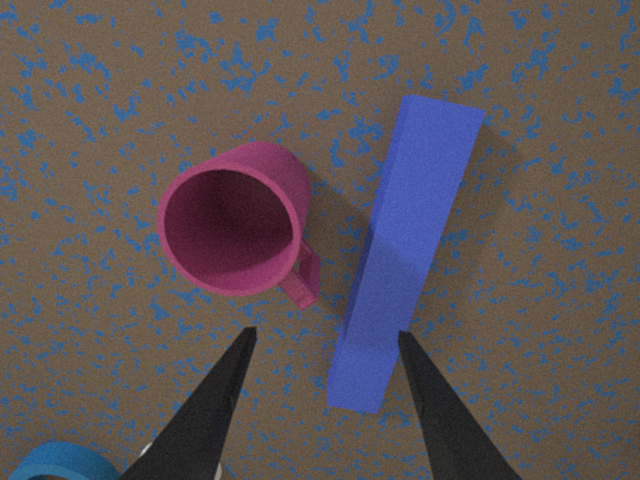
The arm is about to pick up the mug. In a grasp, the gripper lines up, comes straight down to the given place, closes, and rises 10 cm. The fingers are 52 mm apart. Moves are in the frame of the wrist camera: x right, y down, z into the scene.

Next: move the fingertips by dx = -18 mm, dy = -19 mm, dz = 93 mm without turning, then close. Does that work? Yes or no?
No

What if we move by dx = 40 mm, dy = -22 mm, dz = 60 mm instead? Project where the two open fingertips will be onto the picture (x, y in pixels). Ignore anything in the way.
(349, 261) and (444, 263)

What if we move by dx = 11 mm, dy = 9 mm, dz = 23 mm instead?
(291, 338) and (410, 341)

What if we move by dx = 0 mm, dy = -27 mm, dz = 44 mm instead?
(273, 254) and (377, 256)

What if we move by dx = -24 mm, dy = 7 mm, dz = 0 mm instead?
(192, 351) and (332, 355)
